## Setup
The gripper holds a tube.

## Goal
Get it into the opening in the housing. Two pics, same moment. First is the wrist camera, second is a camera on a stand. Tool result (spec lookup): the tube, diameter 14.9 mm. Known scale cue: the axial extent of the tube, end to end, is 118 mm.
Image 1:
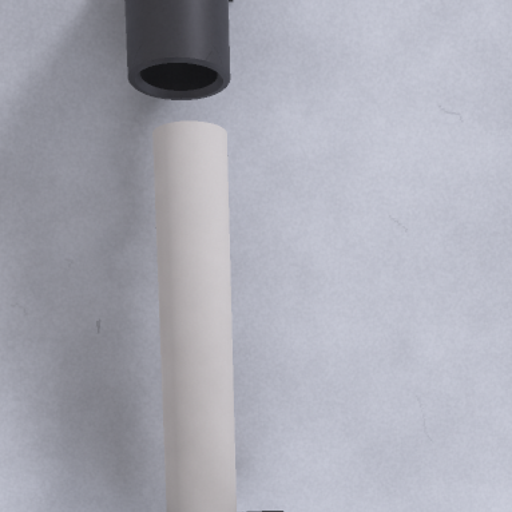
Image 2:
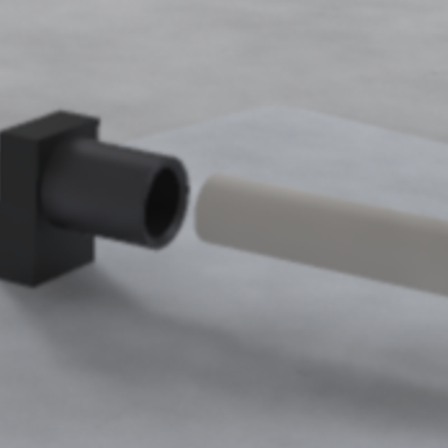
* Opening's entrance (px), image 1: x=179, y=81
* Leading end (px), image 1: x=189, y=134
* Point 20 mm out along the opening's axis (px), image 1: x=182, y=185
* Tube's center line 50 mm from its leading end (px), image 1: x=197, y=384
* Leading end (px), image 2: x=212, y=207
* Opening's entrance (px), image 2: x=166, y=203
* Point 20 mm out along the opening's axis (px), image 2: x=247, y=221
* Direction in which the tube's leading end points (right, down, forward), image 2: [-0.84, -0.18, 0.52]
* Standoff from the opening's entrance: 10.2 mm
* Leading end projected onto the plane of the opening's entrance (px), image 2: x=170, y=198
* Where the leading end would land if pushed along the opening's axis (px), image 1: x=188, y=80
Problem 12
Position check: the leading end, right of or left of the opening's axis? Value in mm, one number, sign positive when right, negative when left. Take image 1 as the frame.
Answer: 1.8
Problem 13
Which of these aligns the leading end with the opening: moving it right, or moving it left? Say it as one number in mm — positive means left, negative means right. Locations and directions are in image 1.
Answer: 1.8
